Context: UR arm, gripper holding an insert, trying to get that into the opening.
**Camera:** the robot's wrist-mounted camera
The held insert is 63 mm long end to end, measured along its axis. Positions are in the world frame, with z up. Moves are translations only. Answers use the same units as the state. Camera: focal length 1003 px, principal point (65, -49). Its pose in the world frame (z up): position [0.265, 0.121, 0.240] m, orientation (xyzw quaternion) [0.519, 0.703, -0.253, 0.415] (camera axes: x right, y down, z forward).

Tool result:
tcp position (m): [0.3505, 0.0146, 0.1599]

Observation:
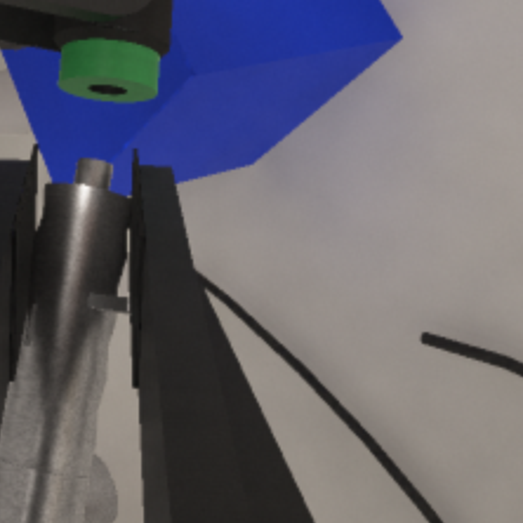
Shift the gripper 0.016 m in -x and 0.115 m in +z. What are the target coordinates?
[0.3345, 0.0146, 0.2749]
